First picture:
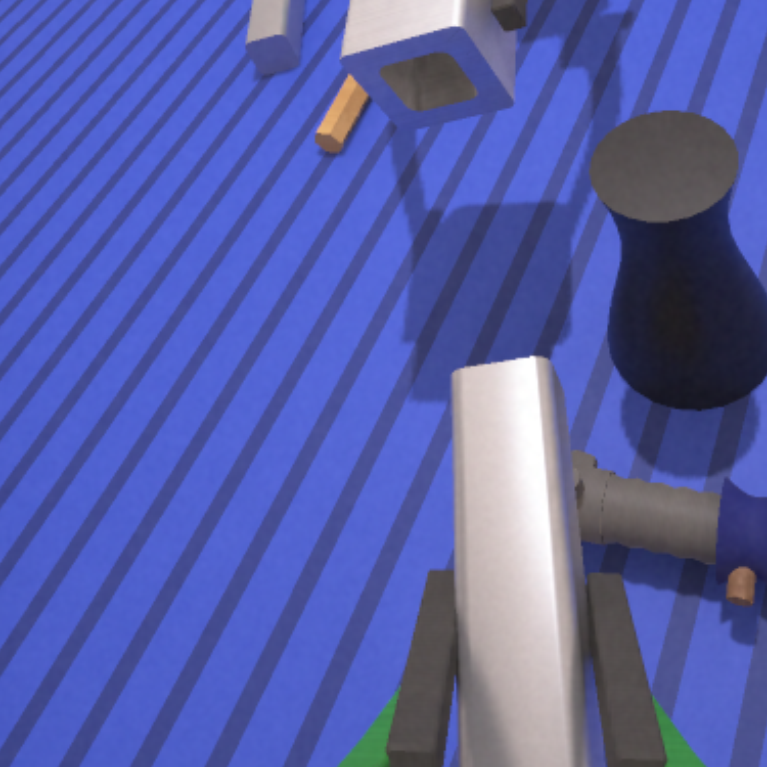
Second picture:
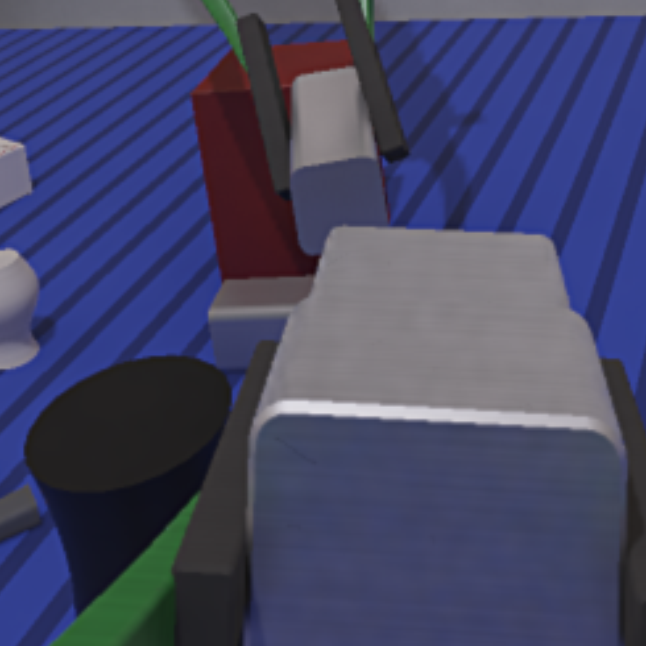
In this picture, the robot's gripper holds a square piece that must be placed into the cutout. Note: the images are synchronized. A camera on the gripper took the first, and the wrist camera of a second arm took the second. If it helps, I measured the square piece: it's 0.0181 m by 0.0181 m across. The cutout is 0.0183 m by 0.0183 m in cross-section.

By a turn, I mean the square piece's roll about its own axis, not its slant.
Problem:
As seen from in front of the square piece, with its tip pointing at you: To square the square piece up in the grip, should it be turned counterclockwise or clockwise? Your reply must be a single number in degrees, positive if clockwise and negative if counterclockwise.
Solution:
-12.1

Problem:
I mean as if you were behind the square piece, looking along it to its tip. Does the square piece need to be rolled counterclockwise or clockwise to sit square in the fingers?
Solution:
Clockwise

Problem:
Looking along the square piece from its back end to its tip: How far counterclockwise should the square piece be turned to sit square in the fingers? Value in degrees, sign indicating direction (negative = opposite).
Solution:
-12.1
